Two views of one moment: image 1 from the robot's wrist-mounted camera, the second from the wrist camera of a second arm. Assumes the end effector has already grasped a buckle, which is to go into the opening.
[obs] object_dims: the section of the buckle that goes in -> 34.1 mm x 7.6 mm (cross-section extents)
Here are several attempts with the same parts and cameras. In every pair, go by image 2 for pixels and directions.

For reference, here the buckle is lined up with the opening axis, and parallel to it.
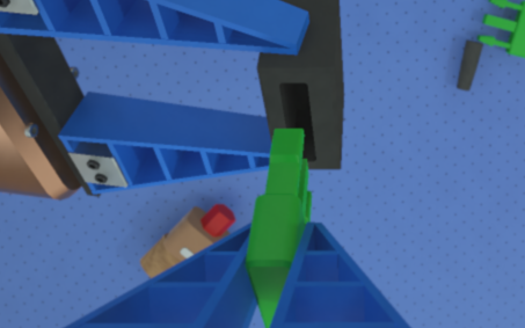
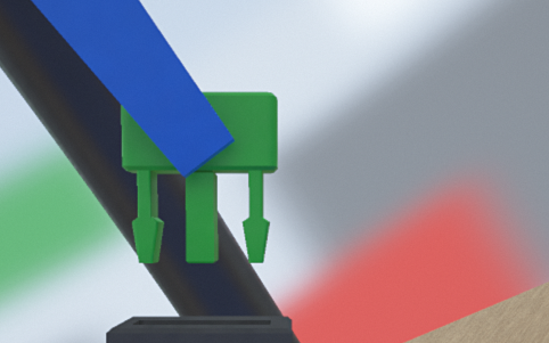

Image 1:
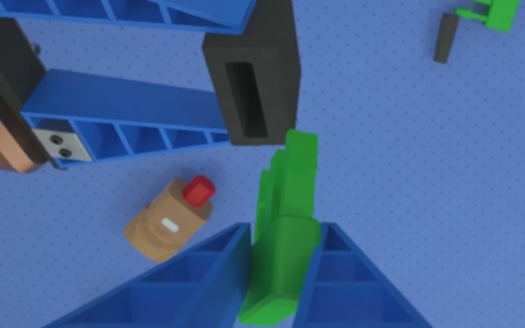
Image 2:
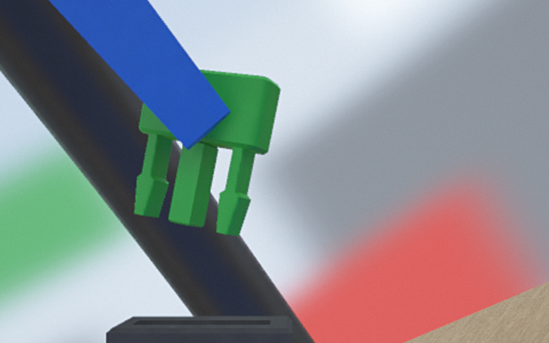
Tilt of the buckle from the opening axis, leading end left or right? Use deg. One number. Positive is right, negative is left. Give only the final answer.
-11
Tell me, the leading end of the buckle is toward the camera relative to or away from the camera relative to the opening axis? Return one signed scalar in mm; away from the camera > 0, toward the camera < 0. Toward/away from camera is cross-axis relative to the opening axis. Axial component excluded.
16.1
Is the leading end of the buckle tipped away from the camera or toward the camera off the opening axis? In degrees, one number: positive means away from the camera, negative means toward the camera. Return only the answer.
3
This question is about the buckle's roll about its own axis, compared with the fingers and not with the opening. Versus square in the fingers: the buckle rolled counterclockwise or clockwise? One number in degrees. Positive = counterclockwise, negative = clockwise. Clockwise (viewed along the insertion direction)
-23
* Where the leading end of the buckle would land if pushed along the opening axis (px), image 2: (187, 313)

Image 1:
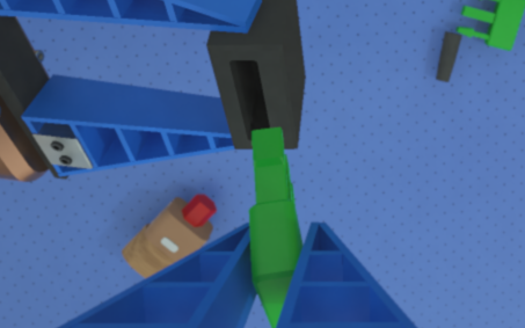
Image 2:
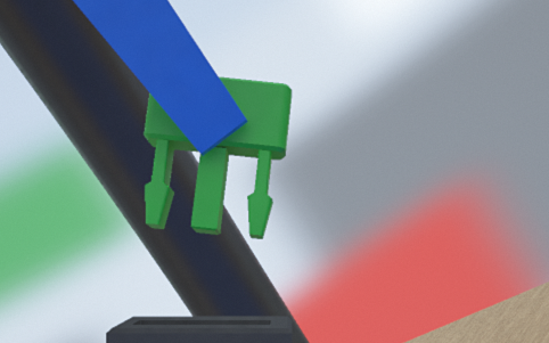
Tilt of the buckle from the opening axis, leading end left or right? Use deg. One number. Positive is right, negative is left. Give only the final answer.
-7
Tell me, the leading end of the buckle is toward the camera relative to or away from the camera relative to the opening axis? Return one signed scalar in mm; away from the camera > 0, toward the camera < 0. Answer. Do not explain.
9.2
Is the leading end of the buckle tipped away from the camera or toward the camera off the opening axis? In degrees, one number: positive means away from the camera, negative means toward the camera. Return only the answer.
-8
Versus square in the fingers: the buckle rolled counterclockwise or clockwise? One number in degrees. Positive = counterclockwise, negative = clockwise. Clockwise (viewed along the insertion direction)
0
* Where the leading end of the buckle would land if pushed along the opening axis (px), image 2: (206, 317)

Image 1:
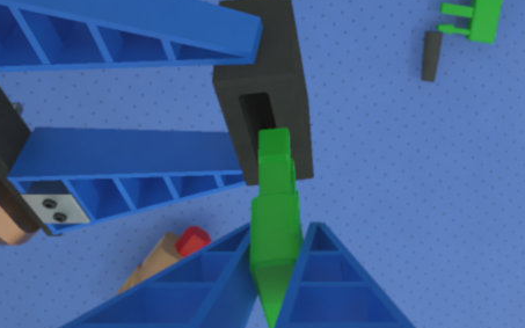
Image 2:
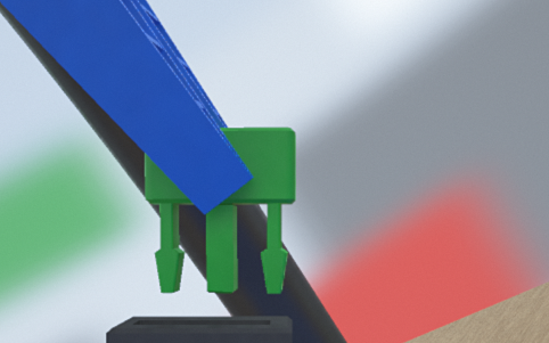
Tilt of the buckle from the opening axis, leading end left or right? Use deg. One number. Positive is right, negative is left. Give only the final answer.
0
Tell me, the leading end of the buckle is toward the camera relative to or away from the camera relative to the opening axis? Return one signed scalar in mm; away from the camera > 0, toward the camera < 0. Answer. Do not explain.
3.1
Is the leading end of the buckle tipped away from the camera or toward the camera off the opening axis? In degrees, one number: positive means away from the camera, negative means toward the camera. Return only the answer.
0
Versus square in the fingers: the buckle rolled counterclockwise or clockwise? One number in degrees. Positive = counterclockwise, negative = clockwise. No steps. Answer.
0
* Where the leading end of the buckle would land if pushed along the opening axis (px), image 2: (222, 320)

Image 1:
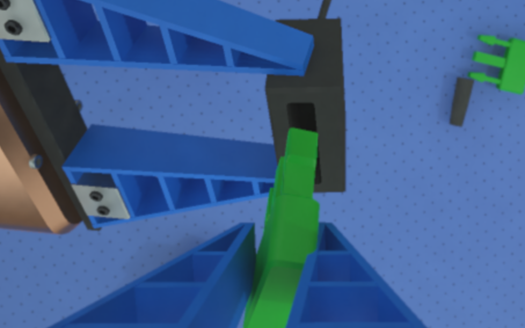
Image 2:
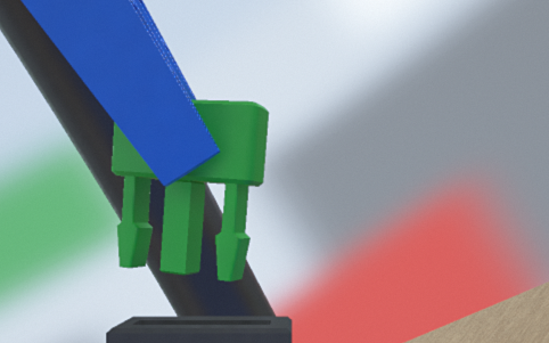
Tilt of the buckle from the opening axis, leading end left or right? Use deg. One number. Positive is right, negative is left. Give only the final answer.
-5
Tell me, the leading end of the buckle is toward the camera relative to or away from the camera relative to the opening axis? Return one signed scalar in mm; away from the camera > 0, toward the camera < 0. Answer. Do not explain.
-1.7
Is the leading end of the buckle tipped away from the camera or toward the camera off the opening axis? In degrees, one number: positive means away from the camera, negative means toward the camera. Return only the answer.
3
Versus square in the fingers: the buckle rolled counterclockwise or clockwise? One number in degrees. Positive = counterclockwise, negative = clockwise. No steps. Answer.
-18
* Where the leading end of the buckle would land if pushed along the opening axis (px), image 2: (180, 324)
